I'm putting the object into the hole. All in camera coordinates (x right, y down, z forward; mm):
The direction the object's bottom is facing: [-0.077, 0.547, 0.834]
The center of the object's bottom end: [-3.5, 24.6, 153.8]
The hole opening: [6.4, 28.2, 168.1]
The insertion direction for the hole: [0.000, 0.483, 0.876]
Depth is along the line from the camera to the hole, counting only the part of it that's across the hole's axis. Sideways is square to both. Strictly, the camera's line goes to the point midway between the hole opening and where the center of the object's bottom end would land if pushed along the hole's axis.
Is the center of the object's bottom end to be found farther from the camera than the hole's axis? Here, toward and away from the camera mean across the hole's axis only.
No

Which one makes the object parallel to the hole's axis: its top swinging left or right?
Left

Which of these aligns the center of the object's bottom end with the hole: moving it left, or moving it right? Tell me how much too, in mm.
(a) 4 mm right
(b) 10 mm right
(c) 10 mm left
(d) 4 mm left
b

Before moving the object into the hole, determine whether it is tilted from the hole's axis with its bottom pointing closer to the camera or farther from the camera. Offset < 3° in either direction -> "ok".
Closer
